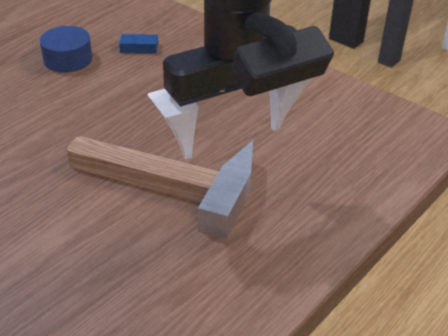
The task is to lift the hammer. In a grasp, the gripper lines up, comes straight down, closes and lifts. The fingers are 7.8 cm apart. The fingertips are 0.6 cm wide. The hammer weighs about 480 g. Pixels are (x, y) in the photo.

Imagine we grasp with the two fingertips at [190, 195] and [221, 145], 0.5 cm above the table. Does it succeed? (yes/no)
no
